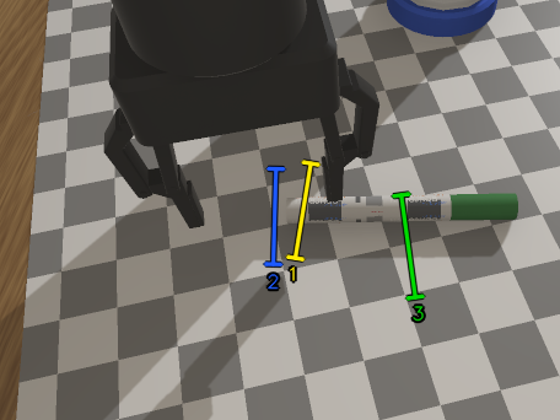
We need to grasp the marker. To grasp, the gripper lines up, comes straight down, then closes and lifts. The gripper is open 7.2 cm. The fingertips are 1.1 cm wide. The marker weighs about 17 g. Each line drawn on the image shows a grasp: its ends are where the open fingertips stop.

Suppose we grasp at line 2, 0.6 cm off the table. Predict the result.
The fingers miss it, and close on air.
